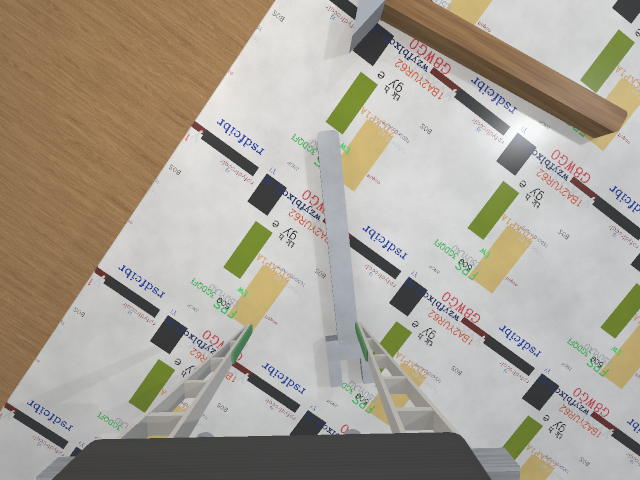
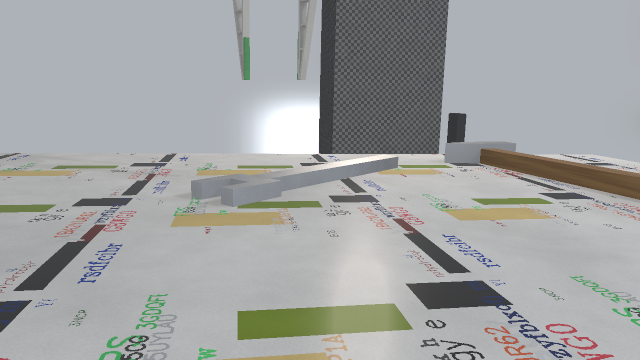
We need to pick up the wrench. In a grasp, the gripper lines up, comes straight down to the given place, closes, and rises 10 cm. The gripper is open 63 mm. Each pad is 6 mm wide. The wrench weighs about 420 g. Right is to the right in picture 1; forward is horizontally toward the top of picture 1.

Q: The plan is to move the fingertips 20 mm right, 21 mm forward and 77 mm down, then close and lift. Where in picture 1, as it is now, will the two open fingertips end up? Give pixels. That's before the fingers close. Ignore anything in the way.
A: (296, 270) and (365, 269)

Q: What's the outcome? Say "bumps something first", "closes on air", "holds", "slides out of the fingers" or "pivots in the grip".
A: holds

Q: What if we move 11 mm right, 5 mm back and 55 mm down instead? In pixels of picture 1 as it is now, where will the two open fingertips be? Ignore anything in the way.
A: (282, 306) and (358, 304)

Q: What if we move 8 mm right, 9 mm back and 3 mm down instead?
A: (267, 340) and (367, 338)

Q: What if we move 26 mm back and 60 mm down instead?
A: (271, 328) and (344, 327)

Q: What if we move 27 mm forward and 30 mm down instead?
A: (262, 274) and (349, 272)
